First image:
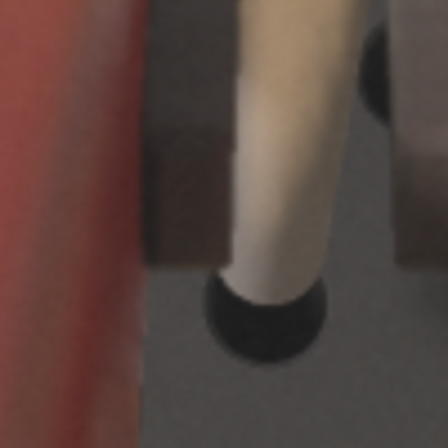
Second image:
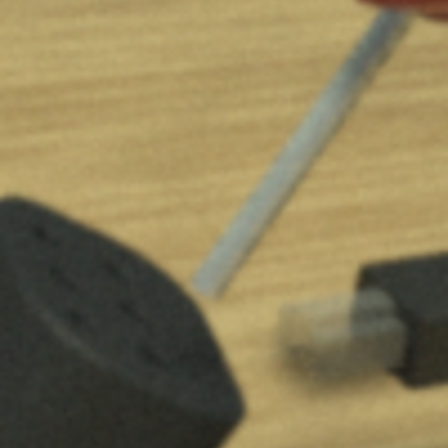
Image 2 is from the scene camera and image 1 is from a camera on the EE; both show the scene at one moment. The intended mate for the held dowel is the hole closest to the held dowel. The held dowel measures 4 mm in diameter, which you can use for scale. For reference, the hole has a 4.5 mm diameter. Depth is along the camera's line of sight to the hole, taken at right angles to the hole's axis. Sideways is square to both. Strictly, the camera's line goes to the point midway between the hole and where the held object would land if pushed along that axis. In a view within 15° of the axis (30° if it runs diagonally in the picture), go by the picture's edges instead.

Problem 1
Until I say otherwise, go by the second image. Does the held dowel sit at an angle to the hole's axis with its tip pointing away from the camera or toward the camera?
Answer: toward

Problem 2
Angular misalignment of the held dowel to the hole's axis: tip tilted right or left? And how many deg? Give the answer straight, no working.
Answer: right, 1°

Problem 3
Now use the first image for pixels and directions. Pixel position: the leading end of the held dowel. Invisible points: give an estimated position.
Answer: [270, 249]

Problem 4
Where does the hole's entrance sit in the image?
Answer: [269, 302]

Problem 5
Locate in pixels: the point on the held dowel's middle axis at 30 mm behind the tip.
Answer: [296, 40]

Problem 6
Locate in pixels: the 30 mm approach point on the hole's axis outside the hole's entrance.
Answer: [268, 149]

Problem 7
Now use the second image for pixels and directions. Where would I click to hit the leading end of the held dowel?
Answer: [203, 290]

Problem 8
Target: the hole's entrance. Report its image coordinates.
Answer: [156, 357]

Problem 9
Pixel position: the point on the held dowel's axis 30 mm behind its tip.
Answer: [346, 88]

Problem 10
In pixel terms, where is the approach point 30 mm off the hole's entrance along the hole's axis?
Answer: [299, 163]

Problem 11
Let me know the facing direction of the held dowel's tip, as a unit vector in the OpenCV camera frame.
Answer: [-0.49, 0.81, 0.33]

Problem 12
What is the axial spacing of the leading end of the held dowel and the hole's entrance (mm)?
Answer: 10.3 mm

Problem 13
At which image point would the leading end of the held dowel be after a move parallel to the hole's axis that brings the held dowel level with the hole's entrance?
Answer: [155, 356]

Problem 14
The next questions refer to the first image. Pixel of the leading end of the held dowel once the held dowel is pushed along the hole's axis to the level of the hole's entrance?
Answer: [270, 297]
